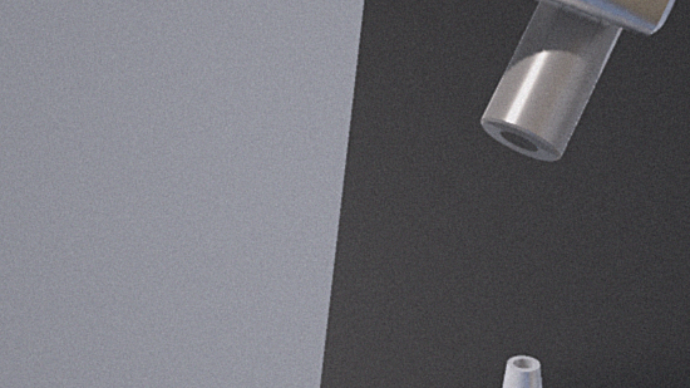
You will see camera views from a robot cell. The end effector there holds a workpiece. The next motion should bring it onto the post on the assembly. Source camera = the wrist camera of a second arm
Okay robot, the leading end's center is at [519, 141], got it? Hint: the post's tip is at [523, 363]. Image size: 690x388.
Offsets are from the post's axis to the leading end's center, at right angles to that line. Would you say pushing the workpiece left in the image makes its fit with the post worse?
Yes

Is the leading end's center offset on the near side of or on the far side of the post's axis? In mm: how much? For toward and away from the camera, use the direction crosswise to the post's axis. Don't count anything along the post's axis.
far side, 11.3 mm

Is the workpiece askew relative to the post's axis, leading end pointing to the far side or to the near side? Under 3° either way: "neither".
near side

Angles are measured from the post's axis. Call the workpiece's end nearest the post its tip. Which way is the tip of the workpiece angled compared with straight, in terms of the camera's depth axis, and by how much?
Toward the camera, 27.0°

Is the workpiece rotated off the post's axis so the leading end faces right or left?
left

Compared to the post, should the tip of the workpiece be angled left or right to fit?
Right.
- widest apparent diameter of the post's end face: 33 px
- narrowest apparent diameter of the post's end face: 15 px
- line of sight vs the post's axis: 62.1°
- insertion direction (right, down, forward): [-0.01, 0.96, 0.28]
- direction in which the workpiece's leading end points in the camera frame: [-0.44, 0.89, -0.12]
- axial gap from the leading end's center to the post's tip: 21.4 mm
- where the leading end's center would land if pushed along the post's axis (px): [511, 317]
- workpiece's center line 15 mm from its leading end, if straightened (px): [525, 2]
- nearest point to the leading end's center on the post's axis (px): [533, 164]
